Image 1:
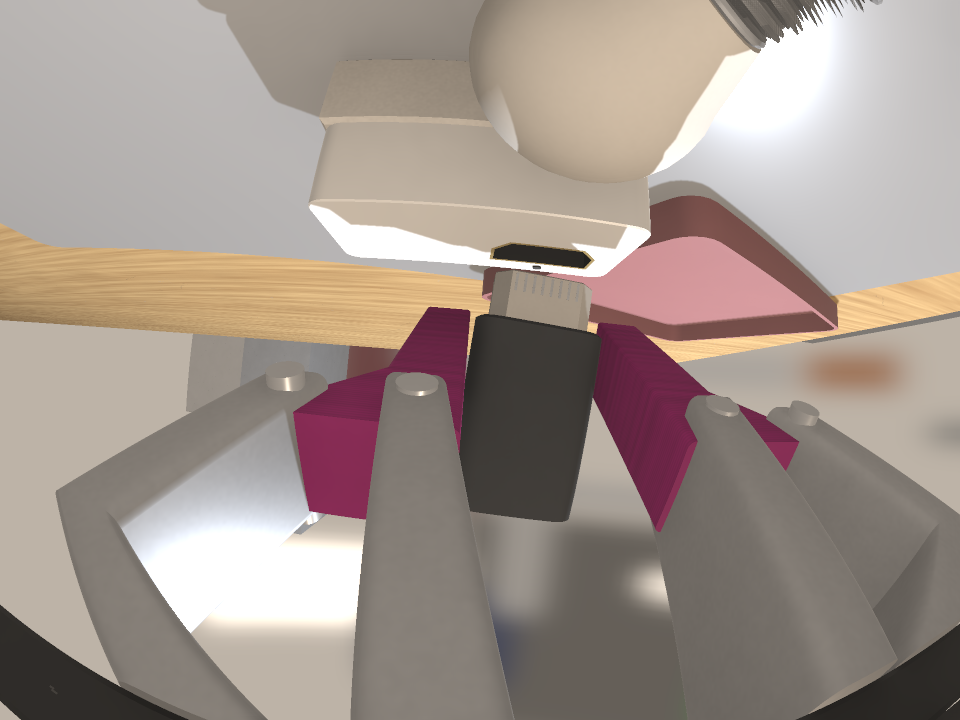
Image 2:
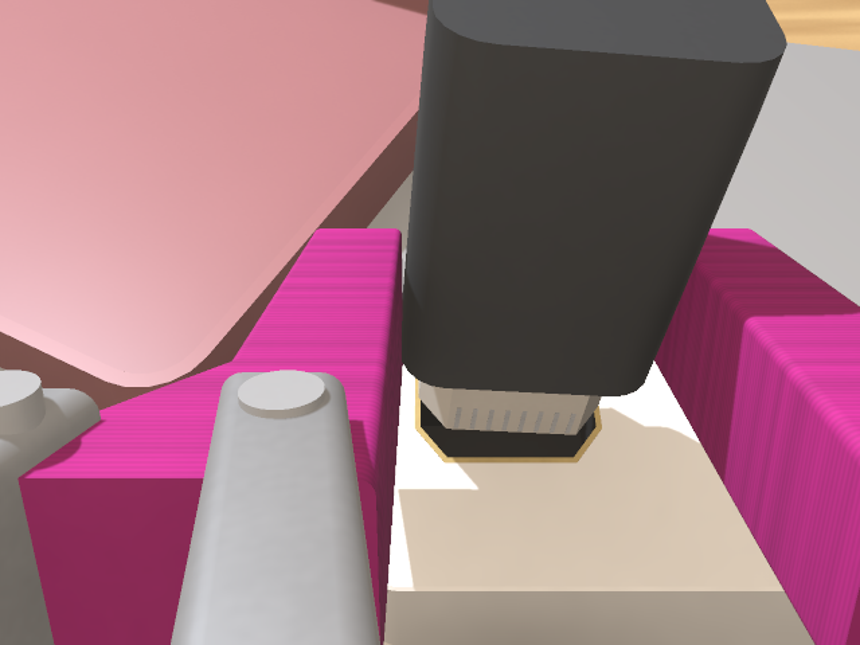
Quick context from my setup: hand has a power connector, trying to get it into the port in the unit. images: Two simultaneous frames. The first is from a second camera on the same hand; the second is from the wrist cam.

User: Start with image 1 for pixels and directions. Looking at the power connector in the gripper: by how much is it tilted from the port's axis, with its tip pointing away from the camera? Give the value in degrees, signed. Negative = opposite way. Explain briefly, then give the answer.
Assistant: If it were straight, the power connector would be seen about 74° from end-on
It's seen about 76° from end-on
Its tail end leans 76 - 74 = 2° away from the camera, so its tip points toward the camera
Answer: -2
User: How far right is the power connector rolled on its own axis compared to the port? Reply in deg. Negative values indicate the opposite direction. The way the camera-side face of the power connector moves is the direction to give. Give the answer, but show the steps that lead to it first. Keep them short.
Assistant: Across its tip, its midline runs from (496, 272) to (591, 290)
Matched to the port, that would run from (496, 272) to (591, 290)
So it's rolled about 0°
Answer: 0
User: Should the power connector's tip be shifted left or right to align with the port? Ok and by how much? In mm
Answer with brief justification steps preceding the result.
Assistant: Tip at (544, 281), port at (543, 255)
Gap along the axis ≈ 5.7 mm
Pushed straight in, it lands at (545, 254)
Its miss has a component of 2.5 px right
Scale that way ≈ 4.82 px/mm
Offset = 2.5 / 4.82 = 0.5 mm
Answer: 0.5 mm left
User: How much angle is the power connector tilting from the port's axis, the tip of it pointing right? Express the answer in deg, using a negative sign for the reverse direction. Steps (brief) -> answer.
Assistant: Tip at (544, 281)
30 mm back along its center line: (520, 428)
If it were straight, that would be at (534, 430)
The difference has a component of 13.7 px left
At about 5.03 px/mm, that's 13.7 / 5.03 = 2.7 mm
Its tail end leans asin(2.7 / 30) = 5° that way, so its tip points right
Answer: 5
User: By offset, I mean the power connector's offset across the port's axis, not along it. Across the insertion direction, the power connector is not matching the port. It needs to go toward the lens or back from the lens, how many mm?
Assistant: Back from the lens, 0.7 mm.
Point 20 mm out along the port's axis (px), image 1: (537, 350)
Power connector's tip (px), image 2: (508, 395)
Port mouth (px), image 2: (507, 419)
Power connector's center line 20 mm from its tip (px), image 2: (539, 265)
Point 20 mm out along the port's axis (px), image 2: (521, 306)
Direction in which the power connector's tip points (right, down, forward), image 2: [-0.08, 0.68, 0.73]
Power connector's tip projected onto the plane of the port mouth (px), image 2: (504, 424)
